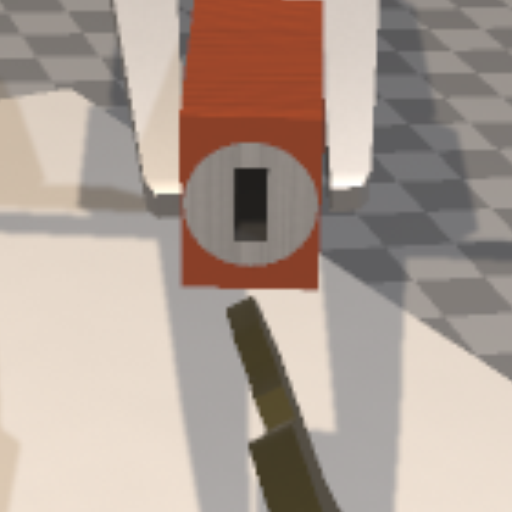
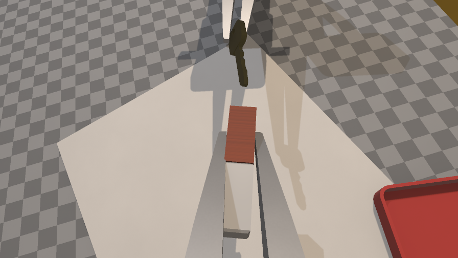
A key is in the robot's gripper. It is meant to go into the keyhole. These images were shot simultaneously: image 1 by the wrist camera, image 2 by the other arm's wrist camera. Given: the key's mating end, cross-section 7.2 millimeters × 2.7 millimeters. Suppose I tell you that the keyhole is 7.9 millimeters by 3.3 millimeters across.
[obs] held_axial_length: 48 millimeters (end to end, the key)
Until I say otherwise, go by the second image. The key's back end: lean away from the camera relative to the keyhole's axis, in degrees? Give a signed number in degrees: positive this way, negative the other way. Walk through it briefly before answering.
Tip at (245, 85)
30 mm back along its center line: (238, 48)
If it were straight, that would be at (248, 48)
The difference has a component of 0.2 px farther from the camera
At about 1.17 px/mm, that's 0.2 / 1.17 = 0.2 mm
Its back end leans asin(0.2 / 30) = 0° that way
Answer: 0

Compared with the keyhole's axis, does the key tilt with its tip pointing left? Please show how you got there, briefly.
Tip at (245, 85)
30 mm back along its center line: (238, 48)
If it were straight, that would be at (248, 48)
The difference has a component of 9.2 px left
At about 1.58 px/mm, that's 9.2 / 1.58 = 5.8 mm
Its back end leans asin(5.8 / 30) = 11° that way, so its tip points right
Answer: No

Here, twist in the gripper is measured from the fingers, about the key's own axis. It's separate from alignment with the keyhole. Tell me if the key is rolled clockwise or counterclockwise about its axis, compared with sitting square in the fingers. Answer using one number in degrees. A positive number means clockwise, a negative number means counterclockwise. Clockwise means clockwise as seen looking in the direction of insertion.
-24

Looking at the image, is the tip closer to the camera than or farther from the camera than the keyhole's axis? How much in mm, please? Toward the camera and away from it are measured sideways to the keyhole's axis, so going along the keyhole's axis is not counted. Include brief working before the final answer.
The second image: tip at (245, 85), keyhole at (242, 115)
The first image: tip at (244, 310), keyhole at (250, 205)
Let g be the gap along the axis, d the offset away from the second image's camera, and s the offset to the right in the second image
s ≈ 0.0 mm
In the second image it looks 17.6 mm out along the axis: 0.85 g - 0.53 d = 17.6
In the first image it looks 9.3 mm out along the axis: 0.44 g + 0.89 d + 0.05 s = 9.3
Solving: g = 20.8 mm, d = 0.2 mm
Answer: 0.2 mm farther

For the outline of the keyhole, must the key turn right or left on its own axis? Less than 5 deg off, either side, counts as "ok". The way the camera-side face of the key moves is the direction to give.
Left

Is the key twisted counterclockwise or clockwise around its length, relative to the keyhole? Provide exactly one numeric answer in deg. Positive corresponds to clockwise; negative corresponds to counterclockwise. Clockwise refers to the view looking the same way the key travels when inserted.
-24
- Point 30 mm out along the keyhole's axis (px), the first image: (241, 363)
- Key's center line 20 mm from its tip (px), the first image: (285, 430)
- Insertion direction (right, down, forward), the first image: [0.03, -0.62, 0.78]
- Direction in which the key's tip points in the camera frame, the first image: [-0.17, -0.62, 0.77]
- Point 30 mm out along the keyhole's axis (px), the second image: (246, 73)
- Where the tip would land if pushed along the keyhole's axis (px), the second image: (242, 115)
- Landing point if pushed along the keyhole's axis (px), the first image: (250, 206)

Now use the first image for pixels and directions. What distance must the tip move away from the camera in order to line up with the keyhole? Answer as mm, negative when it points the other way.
-0.1
